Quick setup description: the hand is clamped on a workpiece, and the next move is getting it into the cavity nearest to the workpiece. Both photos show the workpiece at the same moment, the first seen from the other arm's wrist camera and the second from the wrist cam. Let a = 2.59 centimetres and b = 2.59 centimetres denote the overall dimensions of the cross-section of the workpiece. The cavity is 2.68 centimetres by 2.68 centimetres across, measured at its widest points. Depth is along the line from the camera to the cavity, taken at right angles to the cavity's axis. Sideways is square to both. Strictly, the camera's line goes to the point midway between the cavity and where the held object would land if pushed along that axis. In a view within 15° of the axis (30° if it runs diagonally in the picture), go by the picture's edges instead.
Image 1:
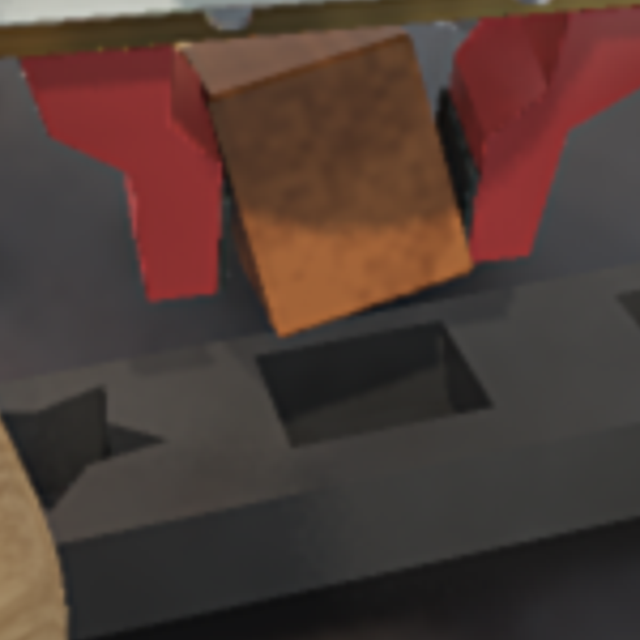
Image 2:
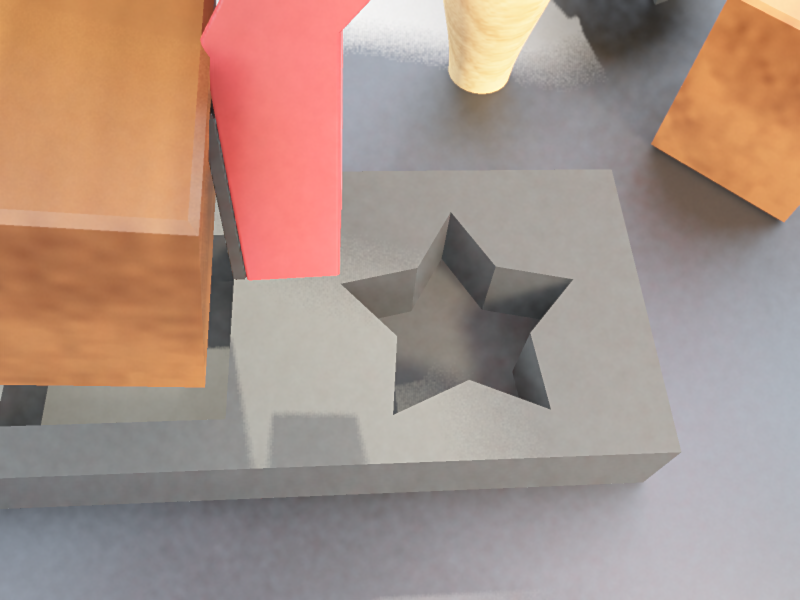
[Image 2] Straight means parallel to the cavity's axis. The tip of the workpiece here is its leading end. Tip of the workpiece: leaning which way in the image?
Left
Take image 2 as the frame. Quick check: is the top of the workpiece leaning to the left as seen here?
No.
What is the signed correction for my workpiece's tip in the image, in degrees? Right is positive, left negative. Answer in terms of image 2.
5.8°
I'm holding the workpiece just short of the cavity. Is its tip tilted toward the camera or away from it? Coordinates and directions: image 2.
Away from the camera.
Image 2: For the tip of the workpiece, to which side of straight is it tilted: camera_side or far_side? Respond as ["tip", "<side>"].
["tip", "far_side"]
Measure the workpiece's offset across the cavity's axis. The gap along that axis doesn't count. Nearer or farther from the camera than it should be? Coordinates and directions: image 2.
nearer
